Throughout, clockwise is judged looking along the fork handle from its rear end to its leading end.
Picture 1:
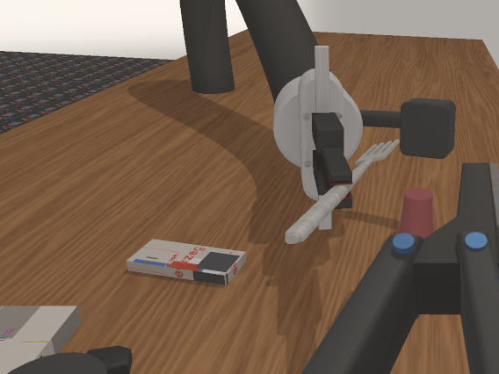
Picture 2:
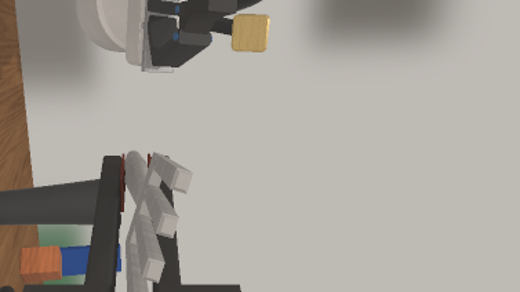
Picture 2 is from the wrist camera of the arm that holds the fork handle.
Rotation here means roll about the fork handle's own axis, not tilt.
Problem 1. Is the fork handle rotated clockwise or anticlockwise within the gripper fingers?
Clockwise
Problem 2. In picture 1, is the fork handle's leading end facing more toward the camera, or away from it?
Toward
